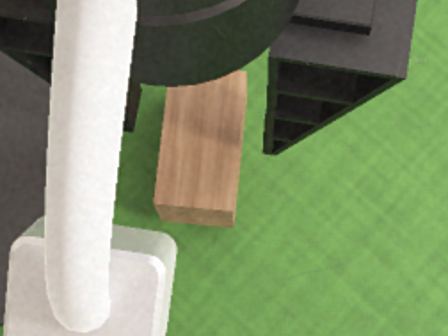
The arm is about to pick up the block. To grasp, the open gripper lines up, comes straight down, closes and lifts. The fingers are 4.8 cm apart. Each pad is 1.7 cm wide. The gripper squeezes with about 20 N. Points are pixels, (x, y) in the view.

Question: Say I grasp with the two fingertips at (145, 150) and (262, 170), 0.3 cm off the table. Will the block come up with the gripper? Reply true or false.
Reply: true
